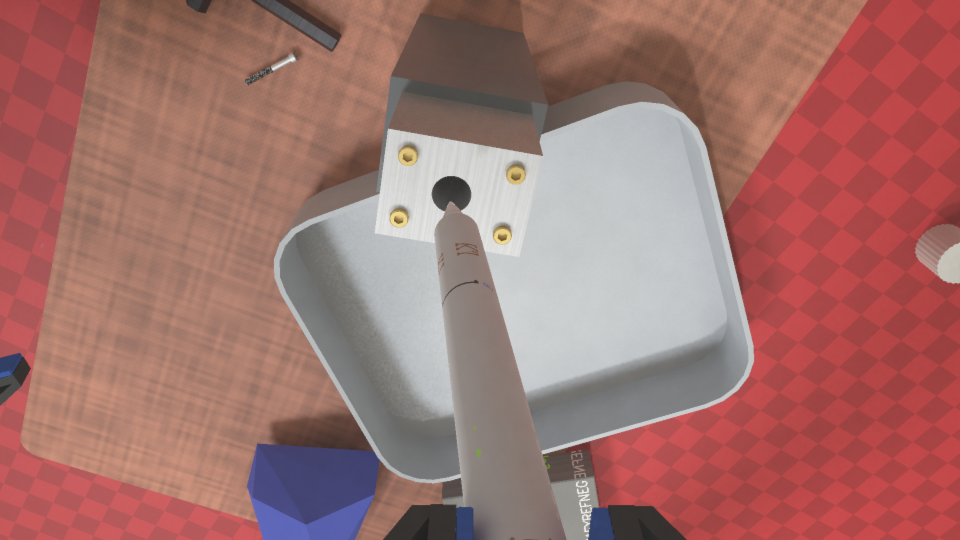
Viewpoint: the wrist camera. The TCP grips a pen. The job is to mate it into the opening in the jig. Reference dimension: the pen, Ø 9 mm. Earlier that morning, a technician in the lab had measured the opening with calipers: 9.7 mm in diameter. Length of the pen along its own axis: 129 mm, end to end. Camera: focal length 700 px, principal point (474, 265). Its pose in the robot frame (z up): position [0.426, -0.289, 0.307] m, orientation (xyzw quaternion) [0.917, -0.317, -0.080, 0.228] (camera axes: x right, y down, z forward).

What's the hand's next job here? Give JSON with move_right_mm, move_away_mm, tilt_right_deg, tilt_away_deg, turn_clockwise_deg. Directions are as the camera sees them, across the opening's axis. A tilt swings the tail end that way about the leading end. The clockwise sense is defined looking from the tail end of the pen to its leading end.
{"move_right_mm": 0.0, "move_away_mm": 2.7, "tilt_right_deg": -5, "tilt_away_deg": 5, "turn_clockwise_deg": 0}
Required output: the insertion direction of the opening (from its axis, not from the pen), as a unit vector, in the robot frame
[0.00, 0.00, -1.00]
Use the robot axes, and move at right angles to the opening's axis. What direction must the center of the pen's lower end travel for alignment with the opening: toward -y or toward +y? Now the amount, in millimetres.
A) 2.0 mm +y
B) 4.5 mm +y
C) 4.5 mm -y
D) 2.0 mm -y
D
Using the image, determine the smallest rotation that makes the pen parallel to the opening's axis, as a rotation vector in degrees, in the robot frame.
[0, -7, 0]
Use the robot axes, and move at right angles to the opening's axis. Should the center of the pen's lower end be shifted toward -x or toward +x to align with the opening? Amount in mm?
-x, 1.8 mm
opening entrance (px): (451, 194)
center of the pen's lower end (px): (450, 203)
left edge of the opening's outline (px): (431, 192)
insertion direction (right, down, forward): [0.00, -0.47, 0.88]
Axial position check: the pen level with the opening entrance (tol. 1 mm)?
no
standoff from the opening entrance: 11.9 mm
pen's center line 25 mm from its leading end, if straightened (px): (446, 253)
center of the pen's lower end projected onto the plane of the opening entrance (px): (452, 184)
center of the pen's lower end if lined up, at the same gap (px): (449, 214)
